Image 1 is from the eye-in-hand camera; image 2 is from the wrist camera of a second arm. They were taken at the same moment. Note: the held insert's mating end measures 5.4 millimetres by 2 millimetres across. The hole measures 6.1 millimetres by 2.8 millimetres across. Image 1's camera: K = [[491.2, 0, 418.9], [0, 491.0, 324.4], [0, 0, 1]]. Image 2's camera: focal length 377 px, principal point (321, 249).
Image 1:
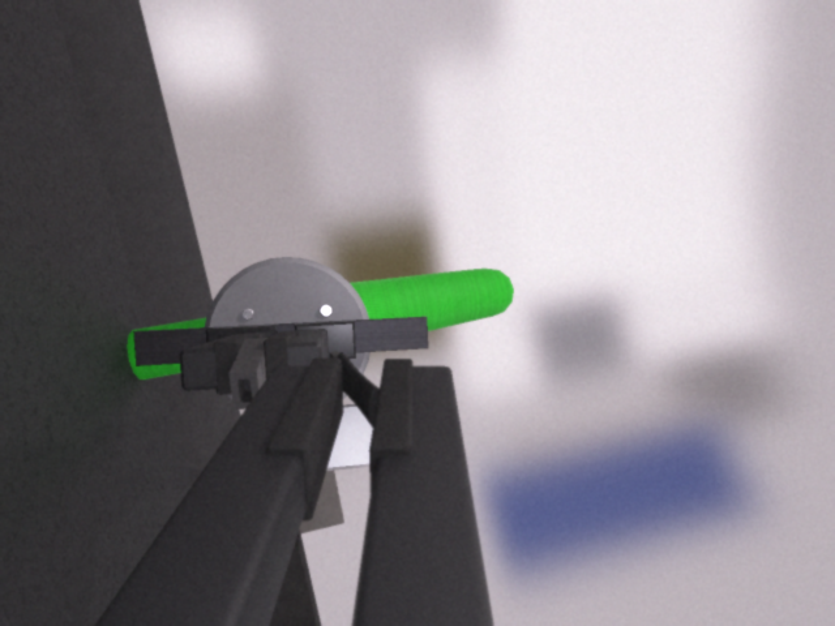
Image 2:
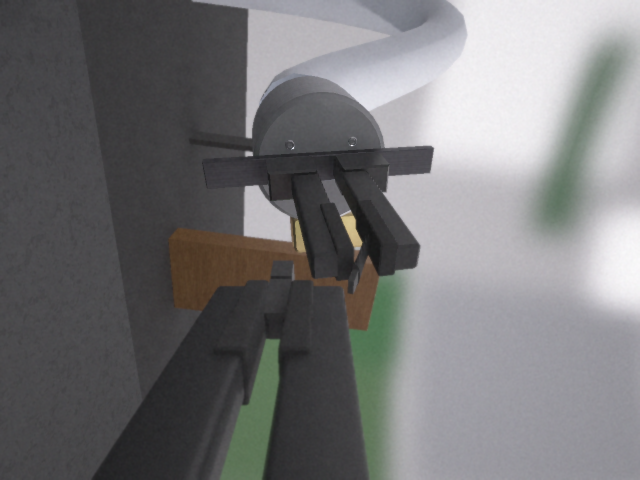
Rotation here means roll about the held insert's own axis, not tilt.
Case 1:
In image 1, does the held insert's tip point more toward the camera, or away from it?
Away
